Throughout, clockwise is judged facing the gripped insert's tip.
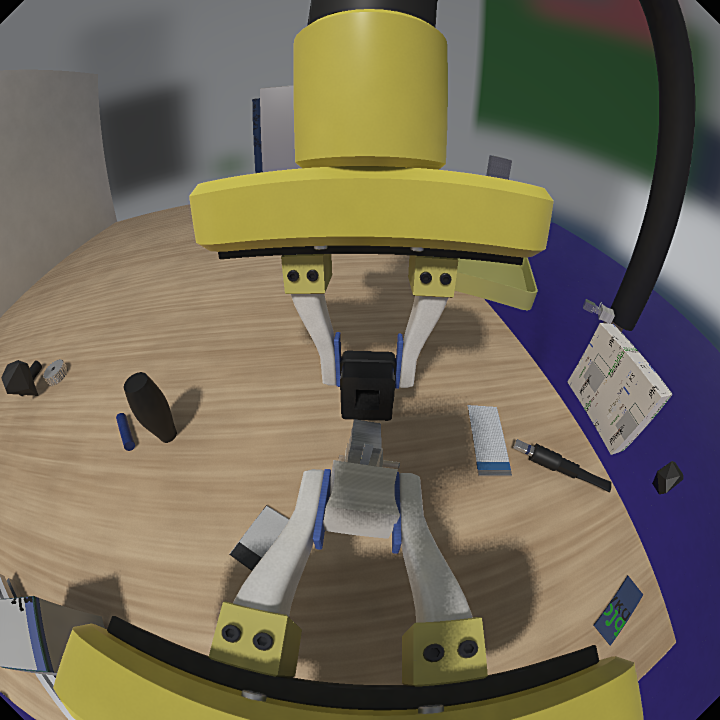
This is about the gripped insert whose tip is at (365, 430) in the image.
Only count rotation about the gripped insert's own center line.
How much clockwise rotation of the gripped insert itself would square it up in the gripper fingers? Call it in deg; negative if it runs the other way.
9
